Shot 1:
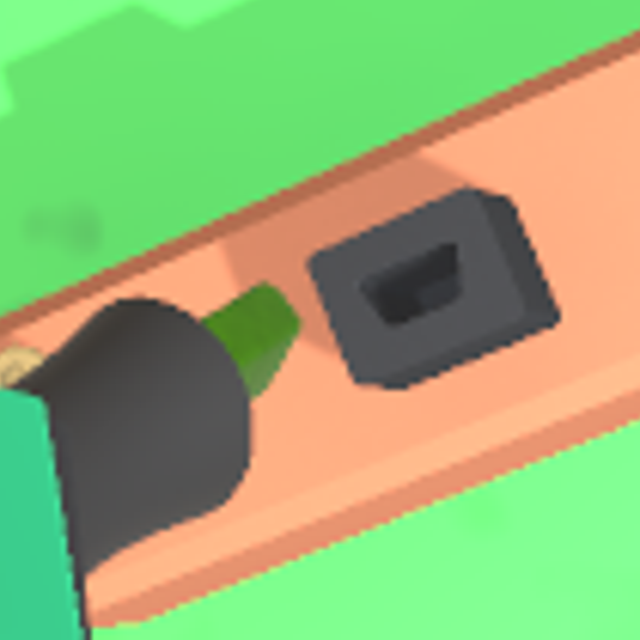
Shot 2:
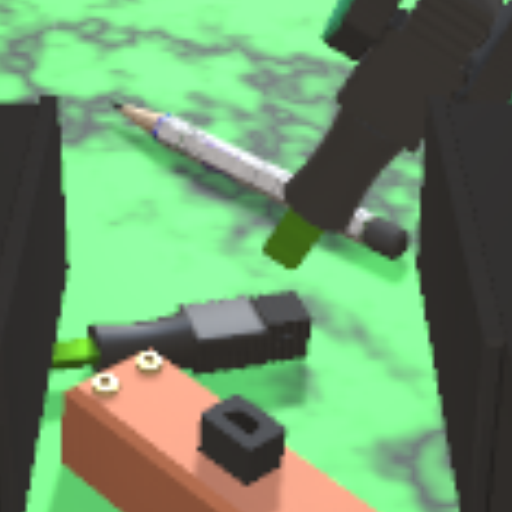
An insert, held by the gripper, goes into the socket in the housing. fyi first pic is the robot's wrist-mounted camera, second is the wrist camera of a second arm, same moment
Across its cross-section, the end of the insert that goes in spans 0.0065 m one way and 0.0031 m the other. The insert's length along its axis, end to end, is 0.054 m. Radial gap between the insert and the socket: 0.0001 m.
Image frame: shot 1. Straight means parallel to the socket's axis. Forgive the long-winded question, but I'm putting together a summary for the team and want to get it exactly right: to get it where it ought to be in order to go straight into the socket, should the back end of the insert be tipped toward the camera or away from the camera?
Toward
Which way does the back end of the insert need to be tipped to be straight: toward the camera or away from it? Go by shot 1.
The back end needs to be tipped toward the camera.
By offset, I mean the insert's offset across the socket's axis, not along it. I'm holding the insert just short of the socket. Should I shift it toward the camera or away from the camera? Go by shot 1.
I should shift it away from the camera.
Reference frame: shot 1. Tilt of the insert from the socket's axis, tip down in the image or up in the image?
up
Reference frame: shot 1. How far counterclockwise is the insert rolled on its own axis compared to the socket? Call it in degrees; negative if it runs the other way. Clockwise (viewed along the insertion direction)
+29
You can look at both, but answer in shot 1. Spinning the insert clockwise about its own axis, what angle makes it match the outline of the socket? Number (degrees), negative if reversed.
+29
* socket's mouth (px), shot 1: [413, 286]
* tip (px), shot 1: [273, 334]
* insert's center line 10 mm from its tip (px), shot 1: [174, 397]
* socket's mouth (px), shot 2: [243, 420]
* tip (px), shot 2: [278, 258]
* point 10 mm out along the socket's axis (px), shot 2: [248, 373]
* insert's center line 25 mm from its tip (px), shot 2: [361, 142]
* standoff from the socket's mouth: 30.4 mm
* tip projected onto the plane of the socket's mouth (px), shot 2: [262, 409]
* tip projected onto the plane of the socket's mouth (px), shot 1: [447, 355]
